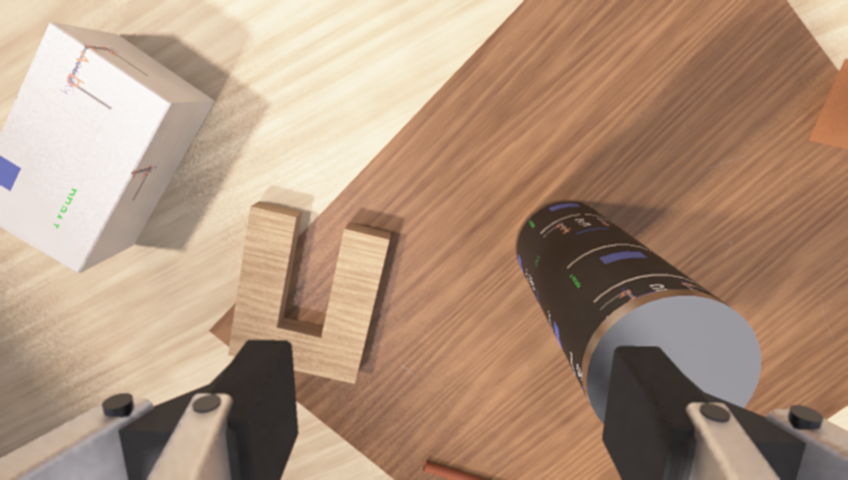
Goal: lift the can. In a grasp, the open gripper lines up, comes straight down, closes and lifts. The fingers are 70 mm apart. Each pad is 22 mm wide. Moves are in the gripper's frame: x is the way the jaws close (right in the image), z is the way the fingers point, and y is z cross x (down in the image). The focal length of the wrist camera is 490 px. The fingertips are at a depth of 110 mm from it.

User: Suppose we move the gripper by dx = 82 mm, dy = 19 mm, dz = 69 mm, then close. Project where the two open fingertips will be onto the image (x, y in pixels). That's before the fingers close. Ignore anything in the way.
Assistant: (569, 330) and (759, 333)

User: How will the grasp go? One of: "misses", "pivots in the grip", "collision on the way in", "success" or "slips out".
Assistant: collision on the way in

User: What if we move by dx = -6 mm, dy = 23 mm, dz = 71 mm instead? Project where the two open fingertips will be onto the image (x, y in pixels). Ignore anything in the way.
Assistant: (332, 332) and (518, 335)

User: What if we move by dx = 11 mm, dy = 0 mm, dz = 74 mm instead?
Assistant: (379, 273) and (568, 276)

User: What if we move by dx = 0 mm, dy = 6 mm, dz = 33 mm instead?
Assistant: (327, 342) and (565, 346)

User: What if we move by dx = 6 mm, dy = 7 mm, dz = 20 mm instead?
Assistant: (338, 368) and (599, 373)

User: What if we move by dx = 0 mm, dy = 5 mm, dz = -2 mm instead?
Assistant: (295, 414) and (606, 419)
